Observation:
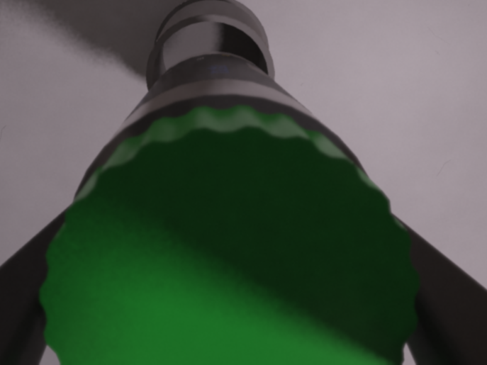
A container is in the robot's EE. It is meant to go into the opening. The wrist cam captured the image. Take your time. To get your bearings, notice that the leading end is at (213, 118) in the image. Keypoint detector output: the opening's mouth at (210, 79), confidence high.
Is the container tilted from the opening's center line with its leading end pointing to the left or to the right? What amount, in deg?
1° left

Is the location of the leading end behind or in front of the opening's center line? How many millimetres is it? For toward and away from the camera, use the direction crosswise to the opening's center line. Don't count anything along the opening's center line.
3 mm behind

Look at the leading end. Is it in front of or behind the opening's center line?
Behind

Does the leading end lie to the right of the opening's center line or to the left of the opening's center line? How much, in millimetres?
2 mm right

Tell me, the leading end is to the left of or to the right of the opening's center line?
Right

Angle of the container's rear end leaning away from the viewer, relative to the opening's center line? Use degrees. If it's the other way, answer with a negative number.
-11

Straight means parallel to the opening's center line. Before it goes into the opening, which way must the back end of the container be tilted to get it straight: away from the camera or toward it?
The back end must be tilted 11° away from the camera.
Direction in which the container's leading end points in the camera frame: [-0.02, -0.20, 0.98]
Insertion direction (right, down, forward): [0.01, -0.38, 0.93]
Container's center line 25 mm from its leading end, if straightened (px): (213, 151)
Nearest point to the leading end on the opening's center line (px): (208, 110)
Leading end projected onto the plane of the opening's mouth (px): (214, 86)
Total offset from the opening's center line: 4 mm
